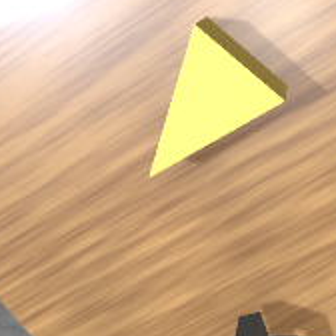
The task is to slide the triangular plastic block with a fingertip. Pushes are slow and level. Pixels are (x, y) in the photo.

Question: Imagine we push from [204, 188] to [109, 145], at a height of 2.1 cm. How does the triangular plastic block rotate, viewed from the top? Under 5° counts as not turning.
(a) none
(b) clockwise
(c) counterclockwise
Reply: b

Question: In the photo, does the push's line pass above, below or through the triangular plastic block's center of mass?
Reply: Below it

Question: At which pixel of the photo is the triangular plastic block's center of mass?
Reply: [214, 94]

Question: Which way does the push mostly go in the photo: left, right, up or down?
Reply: left
